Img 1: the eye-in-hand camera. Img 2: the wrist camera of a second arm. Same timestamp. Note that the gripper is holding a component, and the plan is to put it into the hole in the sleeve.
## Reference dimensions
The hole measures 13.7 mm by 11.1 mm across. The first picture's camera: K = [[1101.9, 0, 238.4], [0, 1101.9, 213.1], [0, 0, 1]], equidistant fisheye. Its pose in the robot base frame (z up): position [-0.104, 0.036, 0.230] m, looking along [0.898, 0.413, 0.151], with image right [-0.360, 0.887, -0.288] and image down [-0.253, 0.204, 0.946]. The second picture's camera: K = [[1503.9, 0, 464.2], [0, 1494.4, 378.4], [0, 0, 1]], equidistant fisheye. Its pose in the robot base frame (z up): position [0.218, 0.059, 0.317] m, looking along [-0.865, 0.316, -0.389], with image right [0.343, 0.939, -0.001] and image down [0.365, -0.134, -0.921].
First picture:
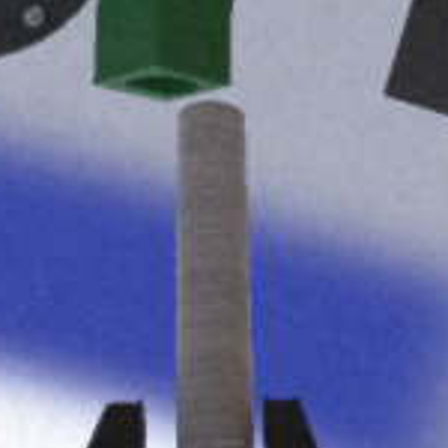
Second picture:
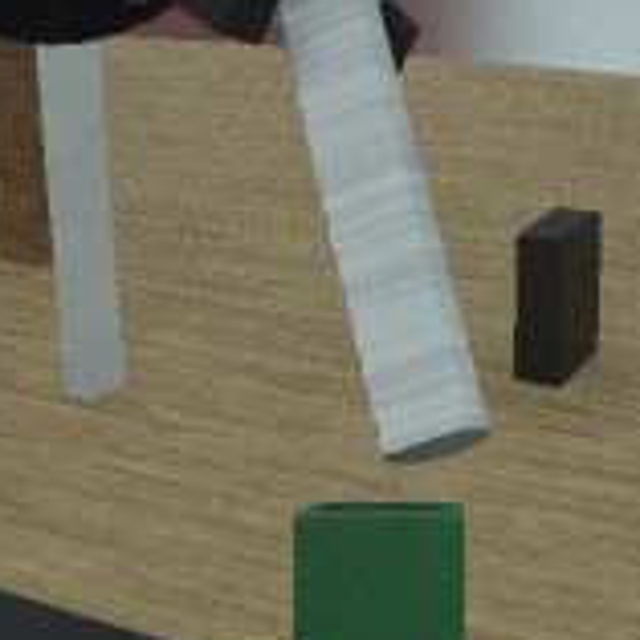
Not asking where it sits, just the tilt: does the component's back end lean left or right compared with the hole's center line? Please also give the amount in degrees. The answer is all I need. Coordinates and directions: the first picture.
0°
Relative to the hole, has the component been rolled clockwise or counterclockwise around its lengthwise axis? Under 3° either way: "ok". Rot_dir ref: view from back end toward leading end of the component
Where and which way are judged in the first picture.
clockwise
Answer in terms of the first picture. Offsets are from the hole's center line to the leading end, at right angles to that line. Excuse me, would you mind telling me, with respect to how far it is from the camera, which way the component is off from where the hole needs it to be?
Too near the camera
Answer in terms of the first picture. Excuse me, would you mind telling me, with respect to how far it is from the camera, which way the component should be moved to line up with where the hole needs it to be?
Farther from the camera
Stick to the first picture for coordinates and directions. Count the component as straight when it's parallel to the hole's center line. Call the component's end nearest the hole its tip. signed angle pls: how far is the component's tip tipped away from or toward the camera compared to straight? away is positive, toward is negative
+22°
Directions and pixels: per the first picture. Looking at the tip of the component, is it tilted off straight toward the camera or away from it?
Away
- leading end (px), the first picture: (210, 120)
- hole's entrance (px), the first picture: (161, 86)
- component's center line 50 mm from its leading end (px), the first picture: (212, 390)
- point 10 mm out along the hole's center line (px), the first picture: (160, 141)
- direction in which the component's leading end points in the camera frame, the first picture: [-0.02, -0.87, 0.49]
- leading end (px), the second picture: (437, 445)
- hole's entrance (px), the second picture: (383, 507)
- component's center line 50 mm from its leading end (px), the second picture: (342, 64)
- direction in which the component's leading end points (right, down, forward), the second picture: [0.24, 0.93, -0.29]
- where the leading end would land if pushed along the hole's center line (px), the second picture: (437, 503)
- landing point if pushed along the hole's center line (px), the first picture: (210, 85)
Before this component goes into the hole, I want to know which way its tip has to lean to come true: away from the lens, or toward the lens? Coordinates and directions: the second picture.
Away from the lens
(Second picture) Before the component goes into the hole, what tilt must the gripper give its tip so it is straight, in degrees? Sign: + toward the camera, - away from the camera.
-17°
